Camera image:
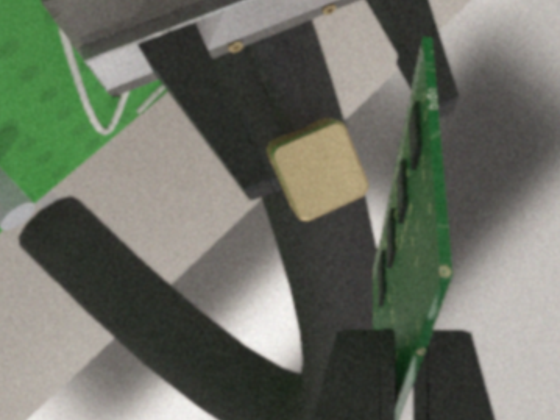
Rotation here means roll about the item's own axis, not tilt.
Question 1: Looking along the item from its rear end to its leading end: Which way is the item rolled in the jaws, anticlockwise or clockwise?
Clockwise

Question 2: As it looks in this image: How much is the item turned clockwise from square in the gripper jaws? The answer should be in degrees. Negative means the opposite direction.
9

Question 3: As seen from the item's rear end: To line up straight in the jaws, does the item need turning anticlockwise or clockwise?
Anticlockwise
